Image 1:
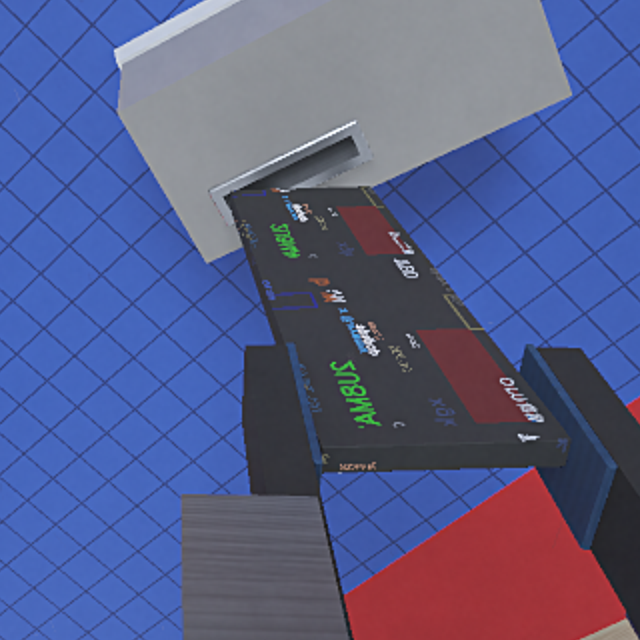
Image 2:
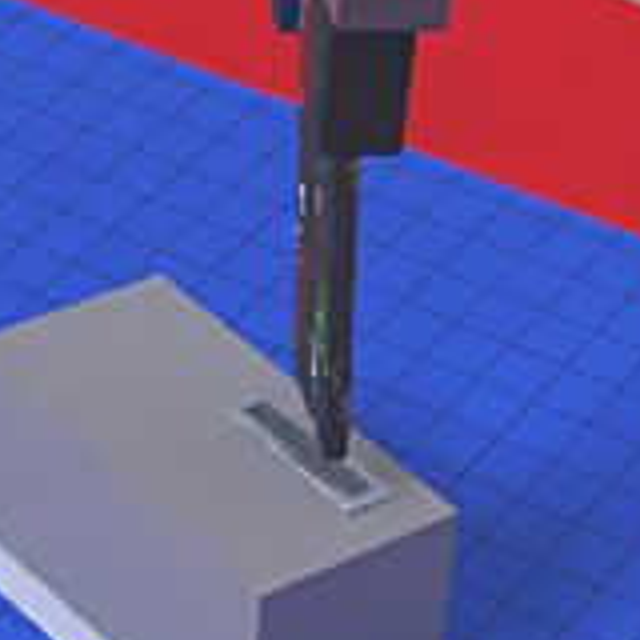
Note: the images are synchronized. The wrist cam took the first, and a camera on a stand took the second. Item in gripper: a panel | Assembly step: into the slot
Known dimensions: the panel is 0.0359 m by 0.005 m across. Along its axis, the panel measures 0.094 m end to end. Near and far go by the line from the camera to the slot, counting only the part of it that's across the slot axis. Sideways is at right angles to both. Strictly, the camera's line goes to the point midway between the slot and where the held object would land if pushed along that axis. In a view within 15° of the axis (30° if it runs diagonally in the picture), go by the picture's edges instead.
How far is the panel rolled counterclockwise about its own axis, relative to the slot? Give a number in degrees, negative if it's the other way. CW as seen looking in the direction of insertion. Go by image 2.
-28
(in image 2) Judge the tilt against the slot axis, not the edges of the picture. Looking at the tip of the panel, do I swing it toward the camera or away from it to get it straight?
Away
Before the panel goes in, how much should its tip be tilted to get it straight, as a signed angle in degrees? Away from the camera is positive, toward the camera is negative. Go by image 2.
+2°
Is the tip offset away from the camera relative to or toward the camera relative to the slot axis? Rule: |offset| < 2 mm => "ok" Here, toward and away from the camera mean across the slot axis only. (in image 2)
ok
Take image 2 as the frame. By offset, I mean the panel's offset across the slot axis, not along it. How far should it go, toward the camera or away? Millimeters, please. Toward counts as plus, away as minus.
+2 mm
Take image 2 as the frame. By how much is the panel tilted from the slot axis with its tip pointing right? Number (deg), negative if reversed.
2
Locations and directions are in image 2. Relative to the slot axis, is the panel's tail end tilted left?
yes
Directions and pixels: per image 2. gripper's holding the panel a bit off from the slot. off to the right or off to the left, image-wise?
to the right
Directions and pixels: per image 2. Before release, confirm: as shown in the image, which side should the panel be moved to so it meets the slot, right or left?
Left
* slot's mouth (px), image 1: [290, 176]
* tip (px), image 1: [299, 196]
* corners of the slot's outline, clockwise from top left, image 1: [222, 196], [351, 135], [360, 154], [232, 214]
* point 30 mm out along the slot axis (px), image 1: [312, 228]
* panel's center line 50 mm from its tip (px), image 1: [355, 298]
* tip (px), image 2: [319, 411]
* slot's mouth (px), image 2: [307, 448]
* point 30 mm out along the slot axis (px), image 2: [317, 328]
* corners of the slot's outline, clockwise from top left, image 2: [242, 408], [265, 399], [374, 488], [351, 498]
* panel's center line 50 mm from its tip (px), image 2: [326, 200]
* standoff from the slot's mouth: 8 mm
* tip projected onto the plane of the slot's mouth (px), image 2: [316, 444]
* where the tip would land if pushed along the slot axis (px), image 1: [293, 183]
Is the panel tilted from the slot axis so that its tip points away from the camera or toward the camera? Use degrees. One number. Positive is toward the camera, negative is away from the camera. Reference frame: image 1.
-1
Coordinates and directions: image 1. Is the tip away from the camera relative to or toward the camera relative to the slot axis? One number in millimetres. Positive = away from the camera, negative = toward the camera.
2
